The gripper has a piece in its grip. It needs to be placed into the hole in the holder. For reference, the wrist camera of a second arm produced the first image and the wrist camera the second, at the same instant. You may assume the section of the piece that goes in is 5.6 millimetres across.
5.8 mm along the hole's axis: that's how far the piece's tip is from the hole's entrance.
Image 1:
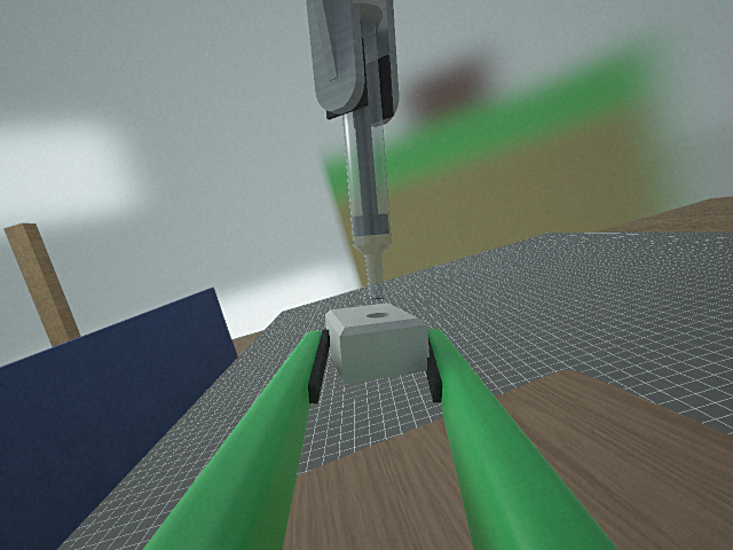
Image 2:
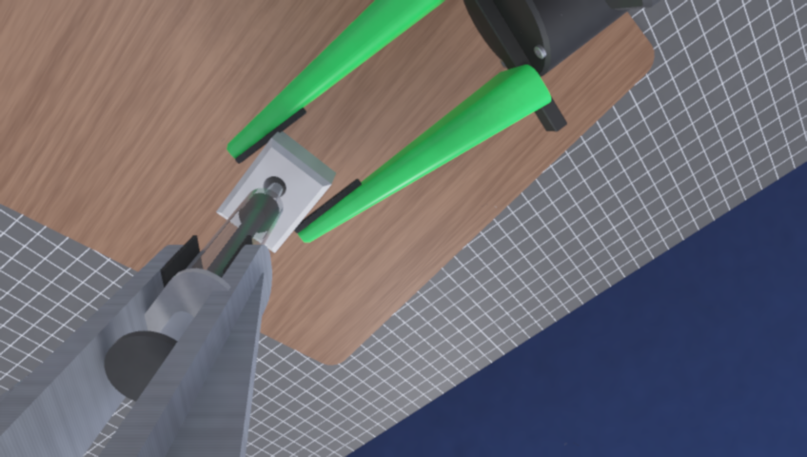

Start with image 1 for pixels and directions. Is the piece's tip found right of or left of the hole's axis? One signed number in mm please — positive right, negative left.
-0.1

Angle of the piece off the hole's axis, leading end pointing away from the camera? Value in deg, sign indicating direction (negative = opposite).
1

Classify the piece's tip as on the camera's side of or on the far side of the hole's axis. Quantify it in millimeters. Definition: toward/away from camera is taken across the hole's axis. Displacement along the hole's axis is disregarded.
2.4 mm to the camera's side

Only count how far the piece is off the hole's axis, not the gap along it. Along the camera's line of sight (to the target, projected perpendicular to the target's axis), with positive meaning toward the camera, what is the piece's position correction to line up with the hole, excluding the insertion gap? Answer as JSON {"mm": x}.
{"mm": -2.4}
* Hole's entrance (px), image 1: (378, 315)
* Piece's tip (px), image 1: (377, 298)
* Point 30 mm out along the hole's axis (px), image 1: (371, 223)
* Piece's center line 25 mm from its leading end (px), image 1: (370, 219)
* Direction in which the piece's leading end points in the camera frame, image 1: [0.08, 0.99, 0.10]
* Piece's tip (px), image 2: (276, 188)
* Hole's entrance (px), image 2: (274, 187)
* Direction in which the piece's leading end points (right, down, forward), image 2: [-0.01, -0.39, 0.92]
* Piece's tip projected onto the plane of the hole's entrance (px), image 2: (279, 183)
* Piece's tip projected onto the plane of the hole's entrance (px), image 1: (378, 316)
